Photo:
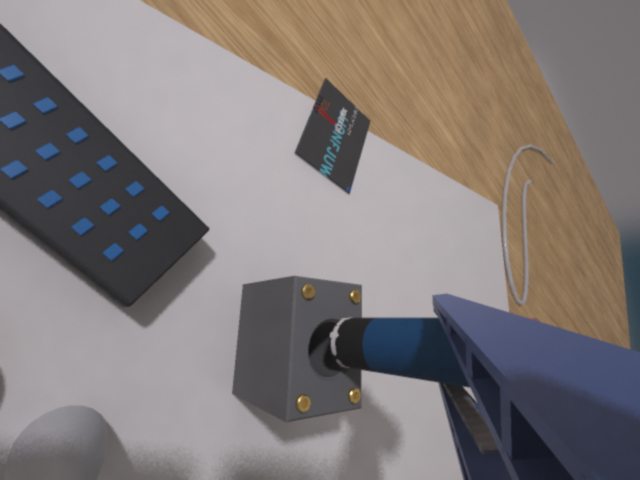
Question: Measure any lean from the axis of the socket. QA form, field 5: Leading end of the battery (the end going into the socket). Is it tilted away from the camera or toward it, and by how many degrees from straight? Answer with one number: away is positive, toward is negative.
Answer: -3.4°
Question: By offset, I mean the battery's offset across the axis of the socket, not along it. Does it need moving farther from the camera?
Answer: No.
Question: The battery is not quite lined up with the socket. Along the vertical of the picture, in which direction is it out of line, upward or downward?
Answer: Upward
